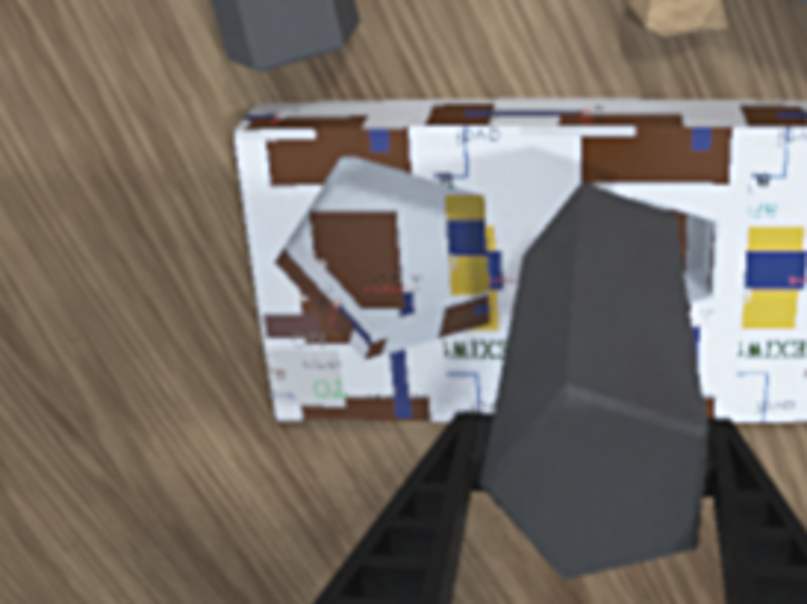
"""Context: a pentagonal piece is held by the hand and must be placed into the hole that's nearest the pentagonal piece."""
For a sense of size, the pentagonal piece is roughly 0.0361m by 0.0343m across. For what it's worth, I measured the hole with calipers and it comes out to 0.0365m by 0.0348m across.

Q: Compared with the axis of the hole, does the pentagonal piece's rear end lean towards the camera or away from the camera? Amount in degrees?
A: towards, 5°
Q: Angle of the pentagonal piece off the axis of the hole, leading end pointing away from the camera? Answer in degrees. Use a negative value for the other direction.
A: +5
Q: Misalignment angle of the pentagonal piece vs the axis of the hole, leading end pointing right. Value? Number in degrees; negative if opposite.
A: +1
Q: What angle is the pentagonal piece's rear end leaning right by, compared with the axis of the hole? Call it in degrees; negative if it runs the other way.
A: -1
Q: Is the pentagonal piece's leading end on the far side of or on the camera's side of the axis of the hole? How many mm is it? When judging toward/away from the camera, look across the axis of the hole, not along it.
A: camera's side, 21.4 mm
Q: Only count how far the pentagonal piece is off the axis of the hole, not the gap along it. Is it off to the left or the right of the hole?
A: left
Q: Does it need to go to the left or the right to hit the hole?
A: right
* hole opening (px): x=656, y=261
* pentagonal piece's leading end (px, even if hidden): x=605, y=254
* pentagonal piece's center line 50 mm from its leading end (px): x=604, y=352
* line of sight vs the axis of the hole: 27°
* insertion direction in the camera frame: [-0.02, -0.47, 0.88]
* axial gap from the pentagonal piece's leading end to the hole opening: 37.3 mm
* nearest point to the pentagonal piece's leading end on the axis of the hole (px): x=664, y=331
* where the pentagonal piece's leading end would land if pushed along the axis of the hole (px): x=603, y=191
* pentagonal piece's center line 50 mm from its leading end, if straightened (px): x=609, y=370
